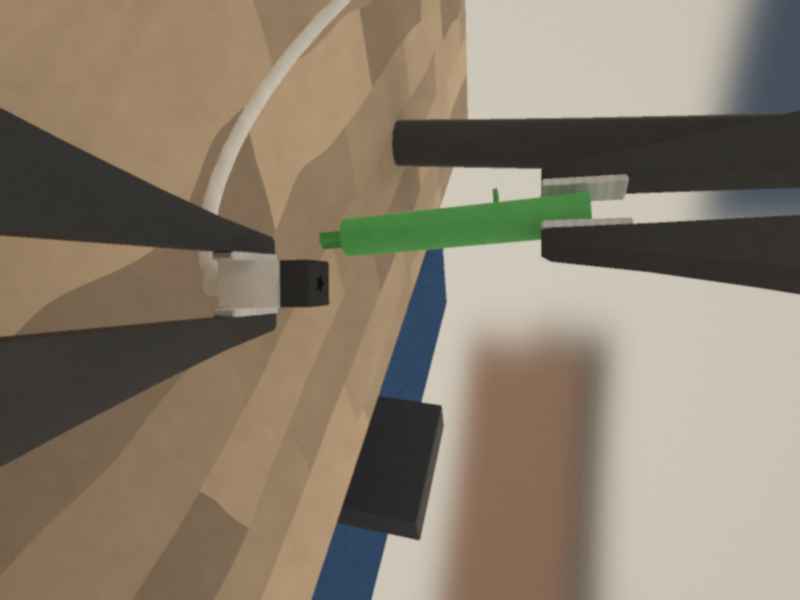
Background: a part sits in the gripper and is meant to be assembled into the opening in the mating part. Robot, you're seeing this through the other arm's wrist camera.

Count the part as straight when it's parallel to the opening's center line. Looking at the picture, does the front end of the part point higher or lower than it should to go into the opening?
lower
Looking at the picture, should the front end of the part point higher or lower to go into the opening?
higher
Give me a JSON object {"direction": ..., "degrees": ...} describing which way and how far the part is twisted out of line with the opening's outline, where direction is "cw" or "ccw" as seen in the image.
{"direction": "cw", "degrees": 11.8}
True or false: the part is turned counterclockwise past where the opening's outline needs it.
False
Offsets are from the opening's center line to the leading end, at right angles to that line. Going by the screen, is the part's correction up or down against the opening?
The correction is down on the screen.
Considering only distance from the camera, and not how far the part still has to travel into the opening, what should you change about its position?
Move it closer to the camera
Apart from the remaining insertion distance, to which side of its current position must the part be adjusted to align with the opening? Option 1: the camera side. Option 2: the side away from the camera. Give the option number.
1
